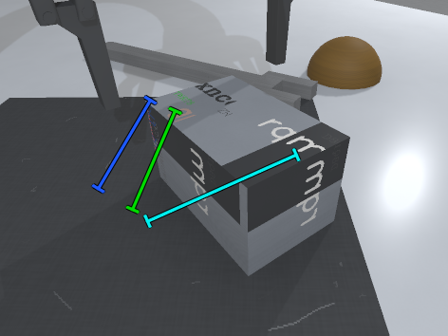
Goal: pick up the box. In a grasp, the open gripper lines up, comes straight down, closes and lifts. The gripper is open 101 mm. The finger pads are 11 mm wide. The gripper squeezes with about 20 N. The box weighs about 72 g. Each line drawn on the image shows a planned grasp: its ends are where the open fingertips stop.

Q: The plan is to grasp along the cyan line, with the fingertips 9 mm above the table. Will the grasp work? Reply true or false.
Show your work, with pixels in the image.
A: Open fingertips: (147, 221) and (296, 154)
Way in: clear.
The fingers overlap it by 44 mm from their tips.
Width at the pads: 58 mm
Once gripped, the pads press on it head-on.
Weight: about 72 g
Center of mass: (238, 160), 4 mm horizontally from the middle of where it's gripped
The pads can hold that.
Answer: true
